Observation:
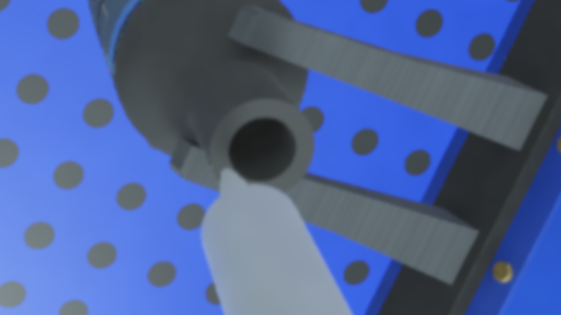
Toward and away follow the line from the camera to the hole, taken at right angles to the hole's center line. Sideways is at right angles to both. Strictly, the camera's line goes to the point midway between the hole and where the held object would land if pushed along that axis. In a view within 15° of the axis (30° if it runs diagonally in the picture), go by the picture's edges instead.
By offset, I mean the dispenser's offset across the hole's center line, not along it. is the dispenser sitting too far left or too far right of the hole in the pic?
too far left

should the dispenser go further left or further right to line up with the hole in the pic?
further right

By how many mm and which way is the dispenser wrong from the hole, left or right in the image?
7 mm left

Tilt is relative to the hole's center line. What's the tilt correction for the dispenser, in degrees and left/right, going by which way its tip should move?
2° left
